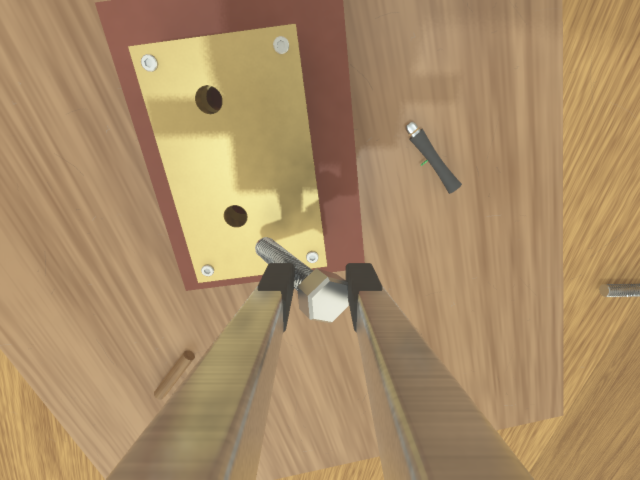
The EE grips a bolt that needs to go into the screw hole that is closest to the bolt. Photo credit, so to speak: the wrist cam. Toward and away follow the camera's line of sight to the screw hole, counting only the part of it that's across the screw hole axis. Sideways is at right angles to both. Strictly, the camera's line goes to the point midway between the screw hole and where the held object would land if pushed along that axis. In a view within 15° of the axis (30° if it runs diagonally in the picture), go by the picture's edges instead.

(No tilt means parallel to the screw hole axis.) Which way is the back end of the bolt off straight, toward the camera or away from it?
Toward the camera, by 14°.

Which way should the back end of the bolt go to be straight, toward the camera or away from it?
Away from the camera, by 14°.

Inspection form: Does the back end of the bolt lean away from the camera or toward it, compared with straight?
The back end leans 14° toward the camera.

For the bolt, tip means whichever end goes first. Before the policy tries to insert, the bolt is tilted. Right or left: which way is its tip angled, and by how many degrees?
Left, 24 degrees

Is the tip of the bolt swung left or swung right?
It's swung left.

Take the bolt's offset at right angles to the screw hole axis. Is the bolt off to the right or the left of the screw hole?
It's off to the right.

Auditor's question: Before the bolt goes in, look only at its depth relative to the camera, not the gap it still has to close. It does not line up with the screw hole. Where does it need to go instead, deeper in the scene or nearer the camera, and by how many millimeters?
Nearer the camera, 3.5 mm
